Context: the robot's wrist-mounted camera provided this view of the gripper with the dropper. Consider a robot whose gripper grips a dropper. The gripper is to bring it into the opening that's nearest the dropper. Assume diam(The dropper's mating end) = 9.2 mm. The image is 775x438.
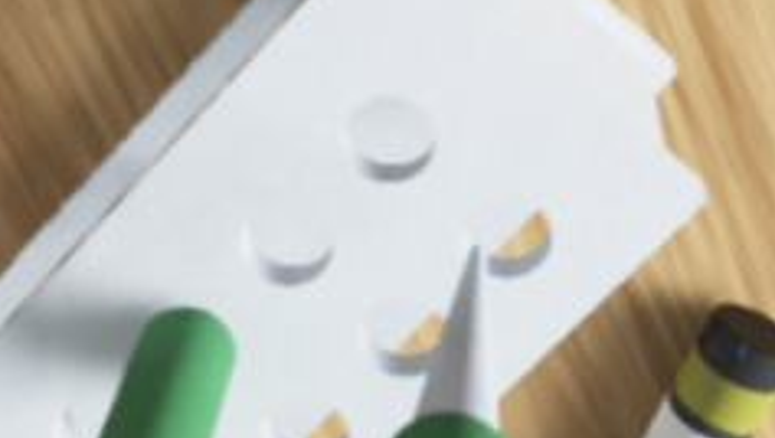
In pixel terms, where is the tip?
(476, 251)

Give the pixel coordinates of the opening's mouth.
(506, 237)

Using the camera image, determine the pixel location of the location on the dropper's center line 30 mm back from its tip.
(458, 391)

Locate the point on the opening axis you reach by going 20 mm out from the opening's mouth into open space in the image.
(505, 320)

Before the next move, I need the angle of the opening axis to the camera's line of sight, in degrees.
26°

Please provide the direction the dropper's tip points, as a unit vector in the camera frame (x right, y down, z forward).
[0.03, -0.36, 0.93]

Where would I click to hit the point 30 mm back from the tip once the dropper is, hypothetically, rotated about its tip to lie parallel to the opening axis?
(469, 392)

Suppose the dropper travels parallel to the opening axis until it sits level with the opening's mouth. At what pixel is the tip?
(478, 218)

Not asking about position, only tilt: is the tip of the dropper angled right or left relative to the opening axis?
right

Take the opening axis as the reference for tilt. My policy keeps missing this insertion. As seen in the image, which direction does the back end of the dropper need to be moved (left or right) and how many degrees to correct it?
Right, 2 degrees

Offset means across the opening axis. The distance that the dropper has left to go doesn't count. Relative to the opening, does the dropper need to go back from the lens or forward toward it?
Back from the lens, 2 mm.

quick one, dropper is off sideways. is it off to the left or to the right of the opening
to the left

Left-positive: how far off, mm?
3 mm
